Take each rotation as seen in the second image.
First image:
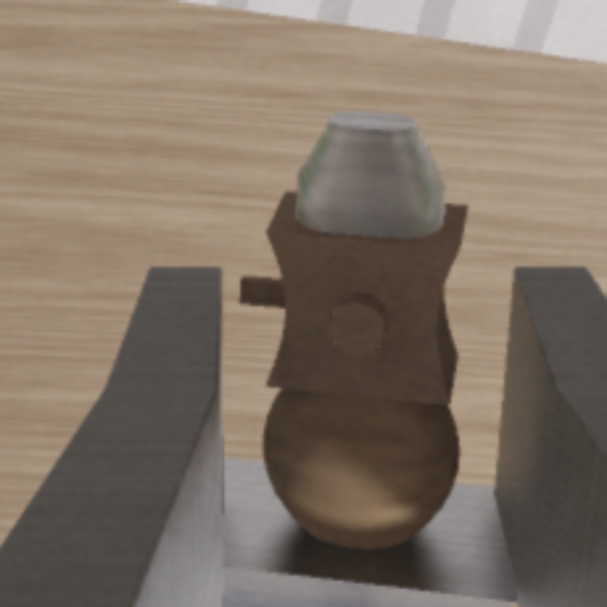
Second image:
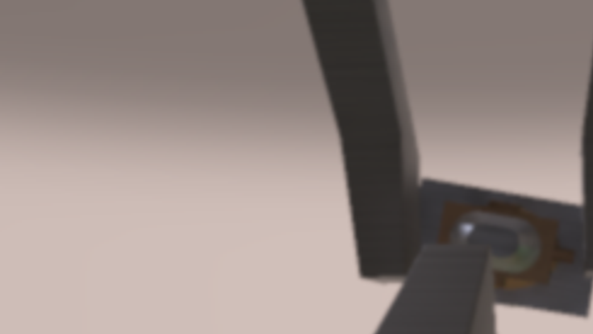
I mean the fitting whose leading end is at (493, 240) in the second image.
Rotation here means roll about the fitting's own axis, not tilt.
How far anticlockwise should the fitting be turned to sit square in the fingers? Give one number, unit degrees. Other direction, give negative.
11.5
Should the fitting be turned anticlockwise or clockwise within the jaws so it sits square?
anticlockwise
